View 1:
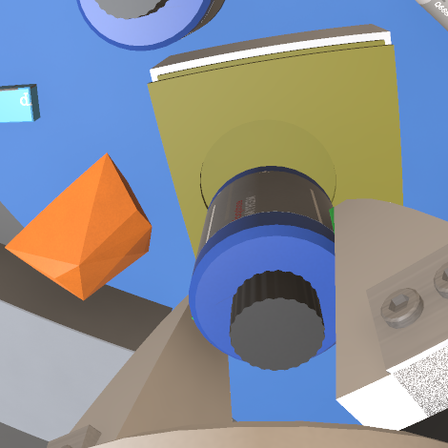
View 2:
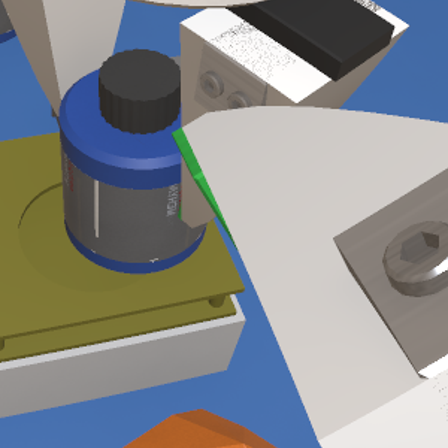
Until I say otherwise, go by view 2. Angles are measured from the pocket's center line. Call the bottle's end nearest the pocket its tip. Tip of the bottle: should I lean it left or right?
Left.
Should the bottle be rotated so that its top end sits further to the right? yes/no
yes
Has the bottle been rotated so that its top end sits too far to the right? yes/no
no
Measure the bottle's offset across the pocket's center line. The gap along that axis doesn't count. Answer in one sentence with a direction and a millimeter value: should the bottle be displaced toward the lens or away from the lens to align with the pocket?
It should be displaced 4.2 mm toward the lens.
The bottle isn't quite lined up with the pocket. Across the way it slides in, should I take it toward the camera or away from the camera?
toward
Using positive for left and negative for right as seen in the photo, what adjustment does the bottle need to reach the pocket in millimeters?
+13.7 mm
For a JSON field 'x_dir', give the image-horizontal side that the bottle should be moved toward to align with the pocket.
left
